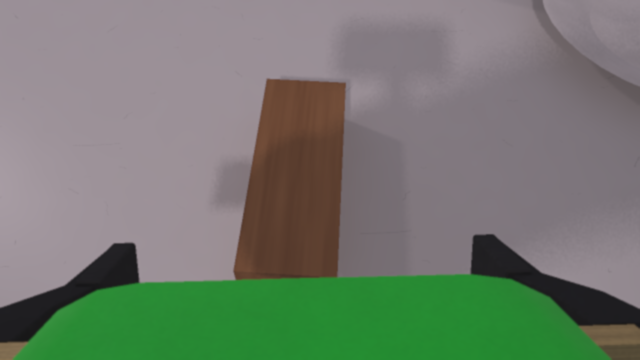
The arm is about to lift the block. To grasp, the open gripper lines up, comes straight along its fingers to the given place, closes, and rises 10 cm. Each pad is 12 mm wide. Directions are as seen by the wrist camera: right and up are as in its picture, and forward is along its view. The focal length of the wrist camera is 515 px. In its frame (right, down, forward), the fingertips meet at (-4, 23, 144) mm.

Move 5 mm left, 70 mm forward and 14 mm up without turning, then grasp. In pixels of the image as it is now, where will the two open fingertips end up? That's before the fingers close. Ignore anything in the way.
(186, 203) and (409, 198)

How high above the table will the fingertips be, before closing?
35 mm

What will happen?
The fingers miss it, and close on air.

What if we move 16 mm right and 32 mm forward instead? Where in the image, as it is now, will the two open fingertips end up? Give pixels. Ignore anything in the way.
(219, 251) and (490, 244)

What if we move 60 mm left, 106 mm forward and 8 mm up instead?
(90, 213) and (283, 209)
